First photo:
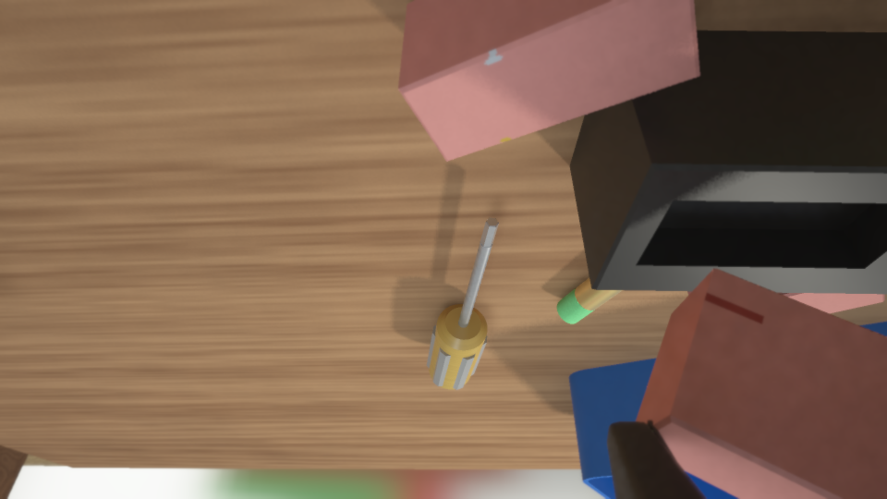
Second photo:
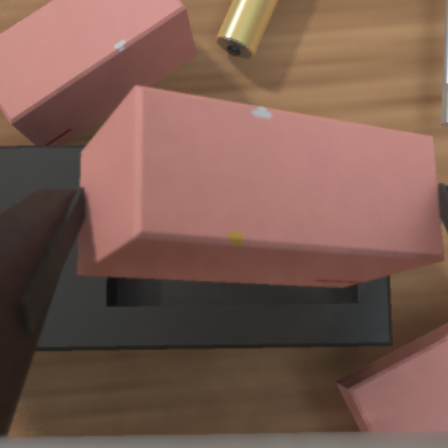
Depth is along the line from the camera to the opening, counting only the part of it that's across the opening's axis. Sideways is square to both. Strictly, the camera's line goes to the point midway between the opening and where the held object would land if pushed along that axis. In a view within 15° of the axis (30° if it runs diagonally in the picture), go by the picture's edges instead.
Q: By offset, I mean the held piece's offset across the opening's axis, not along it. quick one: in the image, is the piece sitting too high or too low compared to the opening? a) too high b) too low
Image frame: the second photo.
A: a

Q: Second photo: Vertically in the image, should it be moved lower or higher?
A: Lower

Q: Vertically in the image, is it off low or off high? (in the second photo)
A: High

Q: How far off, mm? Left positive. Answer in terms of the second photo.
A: 1.2 mm

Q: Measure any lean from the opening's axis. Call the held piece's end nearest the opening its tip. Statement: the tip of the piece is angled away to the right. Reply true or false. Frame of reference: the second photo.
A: false

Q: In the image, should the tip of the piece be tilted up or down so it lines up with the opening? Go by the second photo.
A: up
